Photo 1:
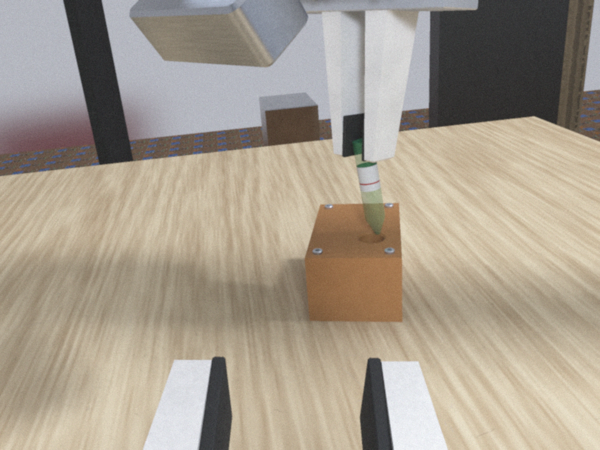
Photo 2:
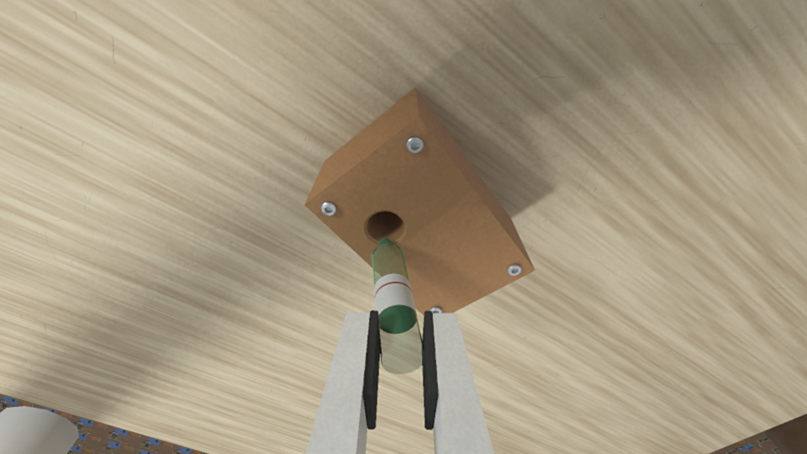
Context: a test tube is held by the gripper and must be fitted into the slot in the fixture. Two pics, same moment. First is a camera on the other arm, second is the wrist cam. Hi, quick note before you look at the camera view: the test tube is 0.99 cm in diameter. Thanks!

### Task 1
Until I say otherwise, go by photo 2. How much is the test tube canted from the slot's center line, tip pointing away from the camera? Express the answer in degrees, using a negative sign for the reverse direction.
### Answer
3
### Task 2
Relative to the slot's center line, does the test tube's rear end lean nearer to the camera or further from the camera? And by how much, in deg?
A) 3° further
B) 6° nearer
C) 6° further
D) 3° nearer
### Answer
D
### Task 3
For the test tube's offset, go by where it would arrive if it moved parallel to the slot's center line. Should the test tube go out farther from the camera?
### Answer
No
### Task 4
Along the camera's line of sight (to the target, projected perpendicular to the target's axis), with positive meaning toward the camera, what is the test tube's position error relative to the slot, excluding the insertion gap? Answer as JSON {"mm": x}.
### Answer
{"mm": -4.6}
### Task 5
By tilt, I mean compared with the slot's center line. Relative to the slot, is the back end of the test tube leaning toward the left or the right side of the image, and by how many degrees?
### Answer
Toward the right side, 7 degrees
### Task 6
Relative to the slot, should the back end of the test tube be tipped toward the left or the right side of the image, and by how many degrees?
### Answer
Toward the left side, 7 degrees
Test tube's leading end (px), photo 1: (377, 233)
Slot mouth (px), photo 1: (371, 237)
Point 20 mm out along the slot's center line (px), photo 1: (370, 199)
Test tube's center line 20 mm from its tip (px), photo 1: (371, 195)
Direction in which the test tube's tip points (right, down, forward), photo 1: [0.19, 0.93, 0.32]
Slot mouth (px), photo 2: (385, 228)
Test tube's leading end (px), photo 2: (385, 240)
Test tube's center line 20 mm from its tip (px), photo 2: (391, 279)
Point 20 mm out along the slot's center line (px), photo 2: (382, 268)
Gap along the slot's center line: 0.3 mm
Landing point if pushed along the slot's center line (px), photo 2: (385, 240)
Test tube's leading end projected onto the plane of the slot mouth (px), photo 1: (377, 234)
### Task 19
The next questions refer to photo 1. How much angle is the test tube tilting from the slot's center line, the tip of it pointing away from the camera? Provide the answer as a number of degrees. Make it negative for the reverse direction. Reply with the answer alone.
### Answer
-3
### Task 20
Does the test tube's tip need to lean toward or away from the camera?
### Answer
It needs to lean away from the camera.
